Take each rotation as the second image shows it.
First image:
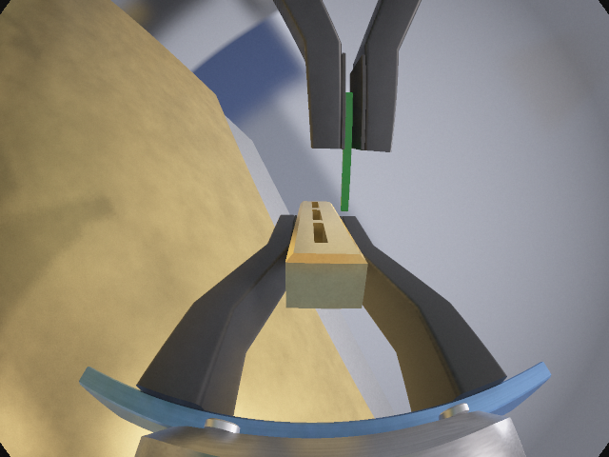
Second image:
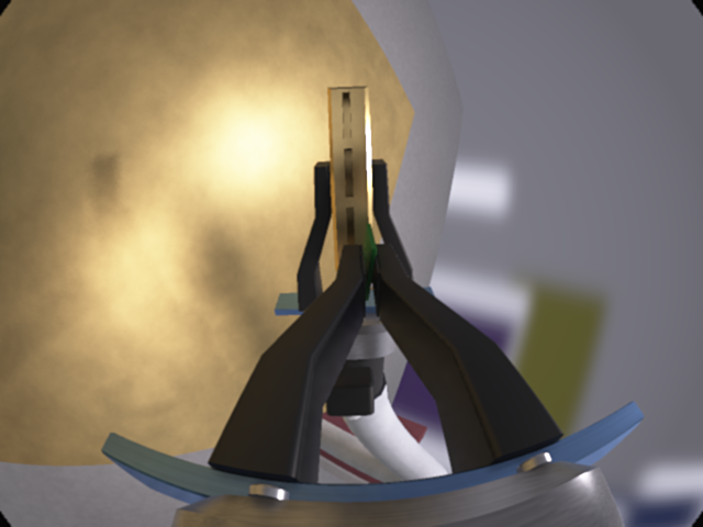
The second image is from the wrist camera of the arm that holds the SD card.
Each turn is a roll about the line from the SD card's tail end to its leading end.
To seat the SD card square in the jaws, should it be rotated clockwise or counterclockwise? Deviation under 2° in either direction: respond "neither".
Counterclockwise
